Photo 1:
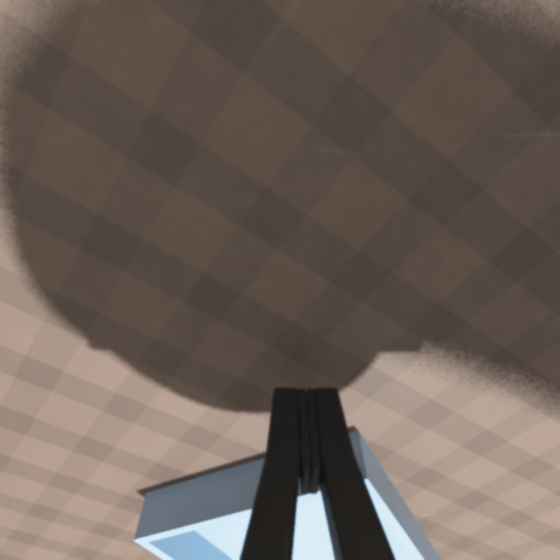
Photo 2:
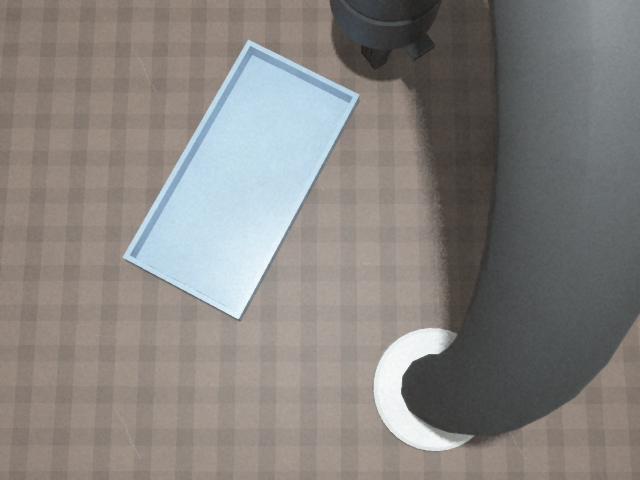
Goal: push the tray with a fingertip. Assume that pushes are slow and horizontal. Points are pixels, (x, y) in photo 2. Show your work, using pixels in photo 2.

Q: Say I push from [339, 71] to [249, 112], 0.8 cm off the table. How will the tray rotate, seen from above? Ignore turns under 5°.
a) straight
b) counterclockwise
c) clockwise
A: Center of mass: [245, 179]
Looking along the push, its line passes 4.8 cm right of the center of mass.
Pushing on the right turns it counterclockwise.
Answer: b
